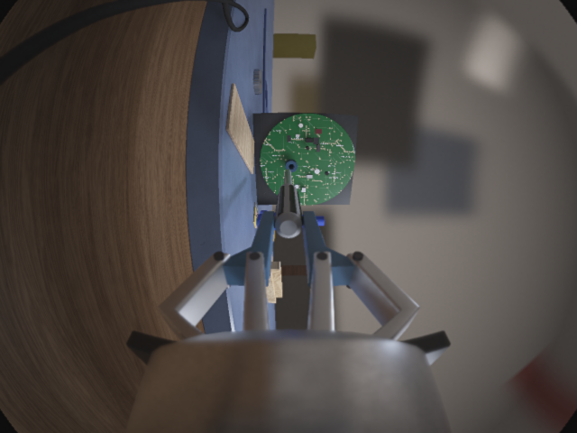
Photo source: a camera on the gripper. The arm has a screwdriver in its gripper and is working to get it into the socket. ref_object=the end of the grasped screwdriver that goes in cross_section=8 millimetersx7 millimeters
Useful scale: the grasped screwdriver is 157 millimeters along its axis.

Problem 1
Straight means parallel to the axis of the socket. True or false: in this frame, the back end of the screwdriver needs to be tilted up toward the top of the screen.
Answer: False
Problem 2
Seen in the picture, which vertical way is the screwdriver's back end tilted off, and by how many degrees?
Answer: Up, 5.4°
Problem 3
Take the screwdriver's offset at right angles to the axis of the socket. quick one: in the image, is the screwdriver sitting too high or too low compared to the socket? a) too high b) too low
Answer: a
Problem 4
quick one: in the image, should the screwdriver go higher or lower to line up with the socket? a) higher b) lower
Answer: b
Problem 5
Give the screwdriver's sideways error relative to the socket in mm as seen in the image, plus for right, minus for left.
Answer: -6 mm
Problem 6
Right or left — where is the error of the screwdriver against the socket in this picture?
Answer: Left
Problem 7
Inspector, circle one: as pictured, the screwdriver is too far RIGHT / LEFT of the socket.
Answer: Left
